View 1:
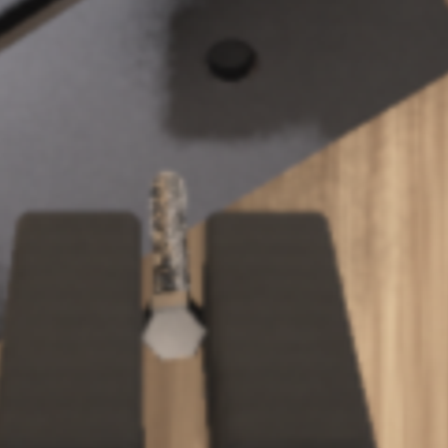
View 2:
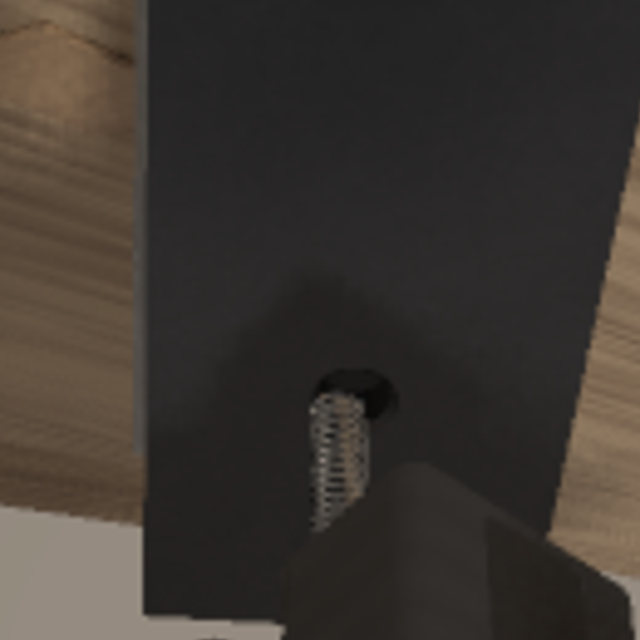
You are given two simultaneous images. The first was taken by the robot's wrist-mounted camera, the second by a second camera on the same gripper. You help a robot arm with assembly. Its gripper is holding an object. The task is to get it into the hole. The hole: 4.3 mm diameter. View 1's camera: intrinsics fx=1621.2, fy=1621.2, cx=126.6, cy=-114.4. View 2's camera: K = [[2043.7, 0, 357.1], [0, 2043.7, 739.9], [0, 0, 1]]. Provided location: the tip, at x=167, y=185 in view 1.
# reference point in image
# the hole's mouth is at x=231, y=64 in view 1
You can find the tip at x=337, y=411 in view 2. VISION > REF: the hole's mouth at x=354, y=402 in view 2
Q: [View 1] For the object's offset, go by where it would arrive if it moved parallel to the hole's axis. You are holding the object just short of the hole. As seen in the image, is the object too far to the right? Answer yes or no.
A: No
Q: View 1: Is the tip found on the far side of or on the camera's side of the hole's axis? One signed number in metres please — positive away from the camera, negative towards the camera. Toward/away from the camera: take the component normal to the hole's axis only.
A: 0.0057
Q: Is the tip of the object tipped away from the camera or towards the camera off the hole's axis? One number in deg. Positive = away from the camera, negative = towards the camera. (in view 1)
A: 1
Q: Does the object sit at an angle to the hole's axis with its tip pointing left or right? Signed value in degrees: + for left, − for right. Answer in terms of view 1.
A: 0
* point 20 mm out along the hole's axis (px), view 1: x=245, y=175
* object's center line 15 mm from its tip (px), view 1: x=171, y=279
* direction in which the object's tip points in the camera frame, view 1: [0.00, -0.33, 0.94]
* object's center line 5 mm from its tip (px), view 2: x=338, y=476
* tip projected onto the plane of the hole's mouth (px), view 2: x=338, y=282
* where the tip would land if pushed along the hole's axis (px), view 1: x=164, y=124
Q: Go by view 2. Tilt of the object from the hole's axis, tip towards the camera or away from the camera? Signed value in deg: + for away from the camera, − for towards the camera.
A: -1
